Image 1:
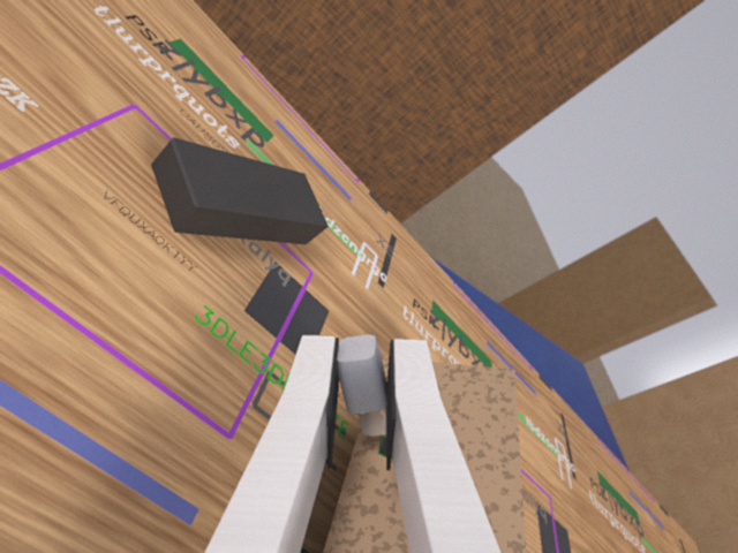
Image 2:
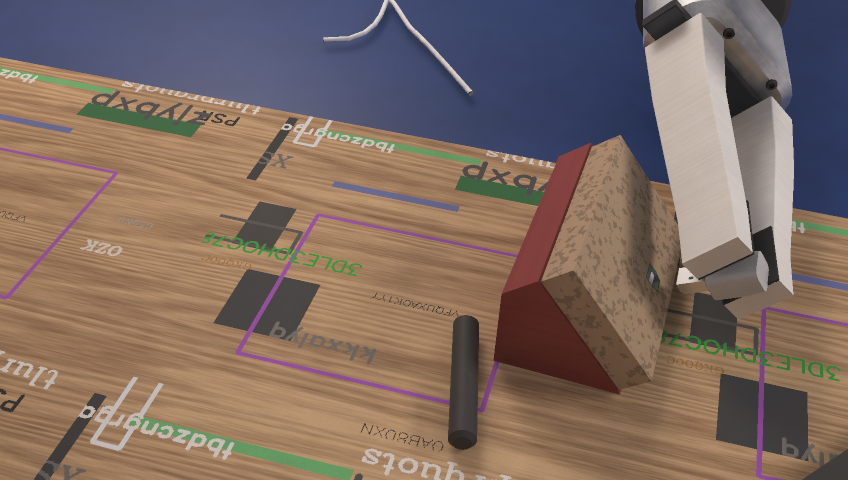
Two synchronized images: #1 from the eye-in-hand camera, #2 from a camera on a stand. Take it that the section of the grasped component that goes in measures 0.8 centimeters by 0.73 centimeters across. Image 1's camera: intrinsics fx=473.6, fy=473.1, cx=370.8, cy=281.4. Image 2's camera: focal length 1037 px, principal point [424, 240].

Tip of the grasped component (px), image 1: [374, 427]
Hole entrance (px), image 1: [392, 447]
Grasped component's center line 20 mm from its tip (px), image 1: [363, 377]
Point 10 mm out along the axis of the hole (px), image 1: [391, 426]
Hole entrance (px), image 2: [653, 278]
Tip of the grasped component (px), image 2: [680, 282]
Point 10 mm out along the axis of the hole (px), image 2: [677, 270]
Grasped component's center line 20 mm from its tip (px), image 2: [732, 275]
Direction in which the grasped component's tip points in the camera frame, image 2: [-0.80, 0.16, 0.57]
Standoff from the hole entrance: 8.6 mm
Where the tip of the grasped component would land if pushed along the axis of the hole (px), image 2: [660, 288]
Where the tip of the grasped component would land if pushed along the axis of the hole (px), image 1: [375, 445]
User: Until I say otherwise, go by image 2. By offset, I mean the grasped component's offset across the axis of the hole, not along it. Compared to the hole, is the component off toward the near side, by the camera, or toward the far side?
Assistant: Toward the far side, 3.1 mm.
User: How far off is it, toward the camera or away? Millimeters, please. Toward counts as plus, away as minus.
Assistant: -3.1 mm
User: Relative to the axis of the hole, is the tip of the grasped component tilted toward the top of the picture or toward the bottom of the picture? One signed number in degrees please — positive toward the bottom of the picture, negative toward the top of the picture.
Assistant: -9
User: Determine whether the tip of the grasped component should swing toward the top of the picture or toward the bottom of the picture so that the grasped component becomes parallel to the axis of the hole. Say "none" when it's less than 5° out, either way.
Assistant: Down
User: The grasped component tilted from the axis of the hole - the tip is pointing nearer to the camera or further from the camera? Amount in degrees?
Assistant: 1° nearer
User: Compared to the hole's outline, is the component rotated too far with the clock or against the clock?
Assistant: against
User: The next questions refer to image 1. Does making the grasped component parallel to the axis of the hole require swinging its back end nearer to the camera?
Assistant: Yes
